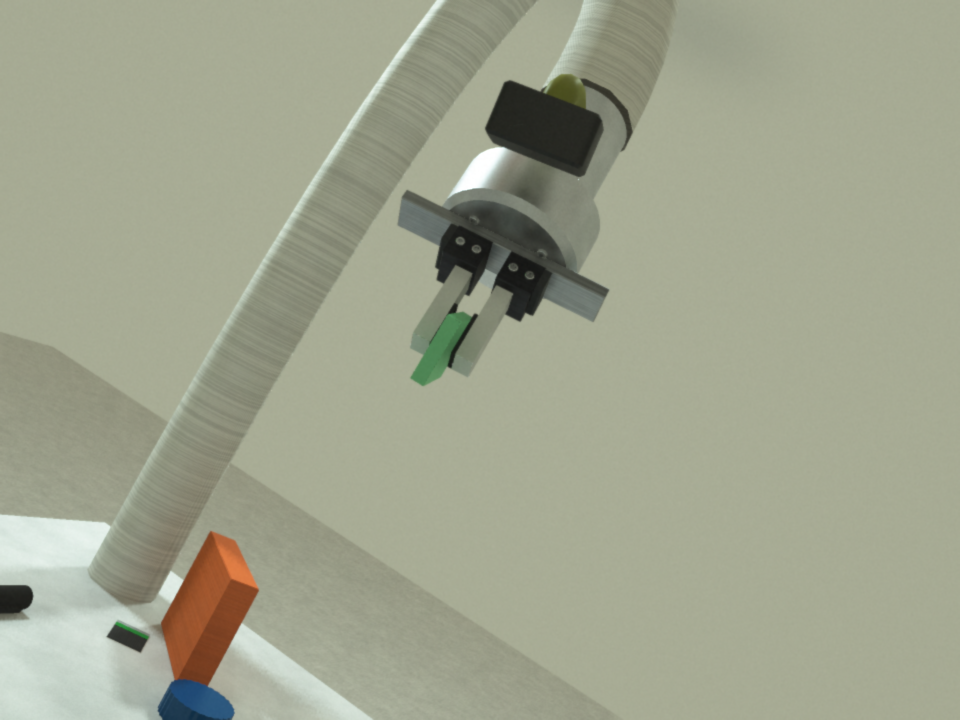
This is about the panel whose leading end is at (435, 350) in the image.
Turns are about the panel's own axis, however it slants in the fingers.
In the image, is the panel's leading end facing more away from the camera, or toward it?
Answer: Toward

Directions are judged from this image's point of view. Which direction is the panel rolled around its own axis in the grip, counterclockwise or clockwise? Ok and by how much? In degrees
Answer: 5 deg clockwise
